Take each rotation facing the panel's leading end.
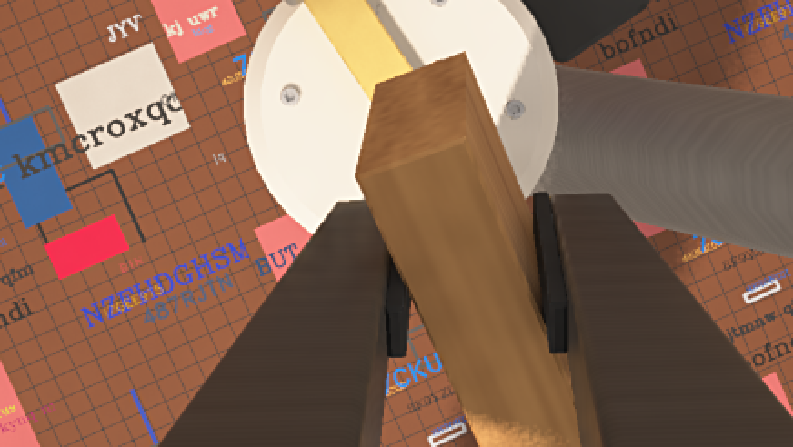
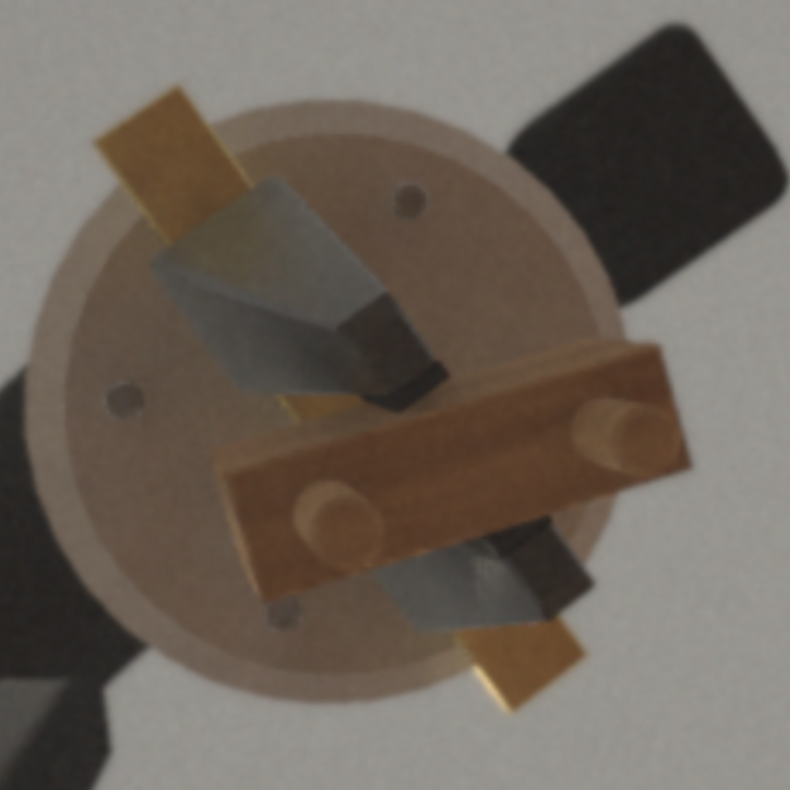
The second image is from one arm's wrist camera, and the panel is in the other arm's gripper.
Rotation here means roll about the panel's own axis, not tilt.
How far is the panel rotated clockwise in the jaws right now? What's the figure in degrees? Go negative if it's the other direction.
+19.6
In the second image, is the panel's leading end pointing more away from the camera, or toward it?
toward
